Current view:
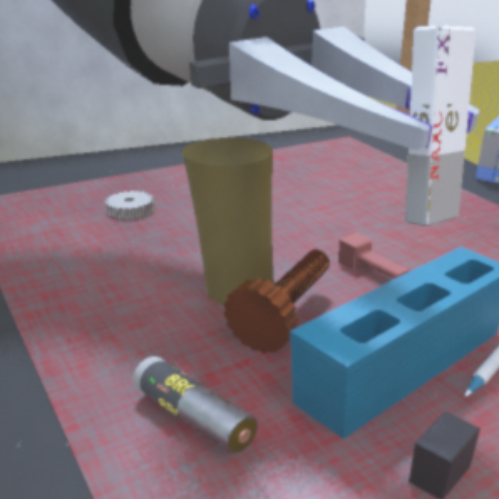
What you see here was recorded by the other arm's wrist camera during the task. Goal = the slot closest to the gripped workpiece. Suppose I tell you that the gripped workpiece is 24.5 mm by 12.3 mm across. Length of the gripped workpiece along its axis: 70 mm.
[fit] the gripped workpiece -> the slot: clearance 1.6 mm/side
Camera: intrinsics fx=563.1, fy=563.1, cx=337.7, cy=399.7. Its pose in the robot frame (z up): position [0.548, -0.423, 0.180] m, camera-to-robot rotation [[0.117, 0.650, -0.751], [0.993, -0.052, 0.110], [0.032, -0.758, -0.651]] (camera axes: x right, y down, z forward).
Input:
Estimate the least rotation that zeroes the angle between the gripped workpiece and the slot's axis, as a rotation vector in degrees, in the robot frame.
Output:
[-1, 11, 0]
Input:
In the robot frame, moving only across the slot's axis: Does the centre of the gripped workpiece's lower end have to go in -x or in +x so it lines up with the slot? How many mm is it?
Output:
2 mm -x
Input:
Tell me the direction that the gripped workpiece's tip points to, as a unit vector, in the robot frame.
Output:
[0.18, 0.02, -0.98]
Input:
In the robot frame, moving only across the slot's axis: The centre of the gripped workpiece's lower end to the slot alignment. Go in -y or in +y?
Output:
+y
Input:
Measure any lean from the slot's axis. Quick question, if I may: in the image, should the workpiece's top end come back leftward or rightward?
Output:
It should come back 4° rightward.
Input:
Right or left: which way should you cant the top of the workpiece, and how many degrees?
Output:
Right, 4 degrees
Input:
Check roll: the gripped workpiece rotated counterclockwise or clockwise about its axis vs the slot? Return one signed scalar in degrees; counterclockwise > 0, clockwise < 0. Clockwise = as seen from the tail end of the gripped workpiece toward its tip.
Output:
0
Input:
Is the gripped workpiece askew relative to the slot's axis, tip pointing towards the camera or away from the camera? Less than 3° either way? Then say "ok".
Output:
Towards
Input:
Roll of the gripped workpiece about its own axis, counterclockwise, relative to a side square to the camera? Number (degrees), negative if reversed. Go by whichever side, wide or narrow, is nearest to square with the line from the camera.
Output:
-36
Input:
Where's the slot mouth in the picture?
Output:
(423, 296)
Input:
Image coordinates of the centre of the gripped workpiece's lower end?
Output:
(432, 219)
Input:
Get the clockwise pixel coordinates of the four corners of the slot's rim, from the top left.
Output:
(393, 300), (428, 281), (453, 292), (418, 313)
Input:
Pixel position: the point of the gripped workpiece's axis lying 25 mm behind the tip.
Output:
(436, 158)
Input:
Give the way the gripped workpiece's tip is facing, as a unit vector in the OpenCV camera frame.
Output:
[0.01, 0.86, 0.50]
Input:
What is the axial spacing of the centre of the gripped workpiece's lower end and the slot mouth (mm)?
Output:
39
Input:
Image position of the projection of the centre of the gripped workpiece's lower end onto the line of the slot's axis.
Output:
(435, 218)
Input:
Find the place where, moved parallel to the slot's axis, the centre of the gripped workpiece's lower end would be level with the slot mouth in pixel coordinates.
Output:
(420, 298)
